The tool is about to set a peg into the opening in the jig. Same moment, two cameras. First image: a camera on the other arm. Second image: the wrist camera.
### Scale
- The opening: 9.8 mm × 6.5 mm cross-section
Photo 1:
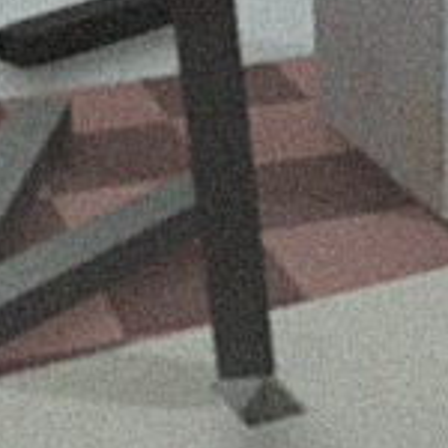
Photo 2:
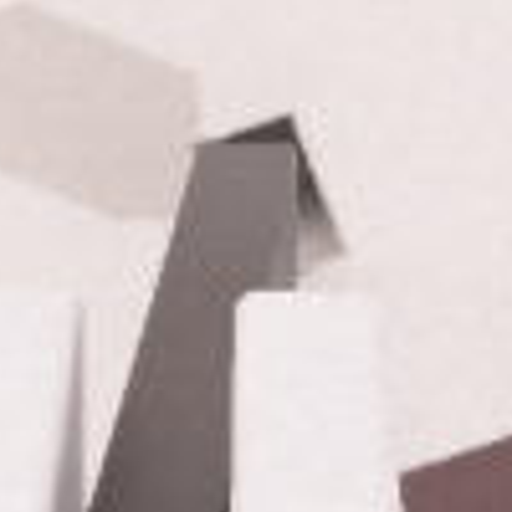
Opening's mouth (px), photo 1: (258, 398)
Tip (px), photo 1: (245, 358)
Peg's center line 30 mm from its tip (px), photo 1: (213, 88)
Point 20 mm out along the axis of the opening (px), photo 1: (249, 222)
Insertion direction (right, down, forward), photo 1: [0.05, 0.91, 0.41]
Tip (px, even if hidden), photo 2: (248, 212)
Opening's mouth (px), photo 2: (268, 203)
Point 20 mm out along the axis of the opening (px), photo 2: (260, 314)
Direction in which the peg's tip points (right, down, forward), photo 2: [0.10, -0.22, 0.97]
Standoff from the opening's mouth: 4.4 mm
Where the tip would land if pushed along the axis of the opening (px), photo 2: (250, 190)
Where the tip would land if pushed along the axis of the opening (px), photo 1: (247, 394)
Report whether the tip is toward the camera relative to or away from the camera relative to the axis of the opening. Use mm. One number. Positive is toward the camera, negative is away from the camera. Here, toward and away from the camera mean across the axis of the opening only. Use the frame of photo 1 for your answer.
-0.8
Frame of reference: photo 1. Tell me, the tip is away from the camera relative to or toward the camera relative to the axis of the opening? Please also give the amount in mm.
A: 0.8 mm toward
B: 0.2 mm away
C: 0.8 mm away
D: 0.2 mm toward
C
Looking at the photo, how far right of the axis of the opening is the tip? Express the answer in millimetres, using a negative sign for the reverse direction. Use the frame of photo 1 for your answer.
-1.2
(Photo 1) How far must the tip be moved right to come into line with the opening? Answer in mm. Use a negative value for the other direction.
1.2
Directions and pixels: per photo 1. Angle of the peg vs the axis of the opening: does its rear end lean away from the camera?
No
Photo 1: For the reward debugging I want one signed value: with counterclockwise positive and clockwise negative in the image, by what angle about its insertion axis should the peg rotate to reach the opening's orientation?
21°
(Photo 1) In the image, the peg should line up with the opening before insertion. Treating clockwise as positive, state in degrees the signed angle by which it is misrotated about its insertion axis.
+21°
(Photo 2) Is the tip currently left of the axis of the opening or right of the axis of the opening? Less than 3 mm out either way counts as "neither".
neither
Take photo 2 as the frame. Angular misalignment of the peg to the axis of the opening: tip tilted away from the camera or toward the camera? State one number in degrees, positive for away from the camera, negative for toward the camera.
-2
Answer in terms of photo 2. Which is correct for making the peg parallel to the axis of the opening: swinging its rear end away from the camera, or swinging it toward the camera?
Toward
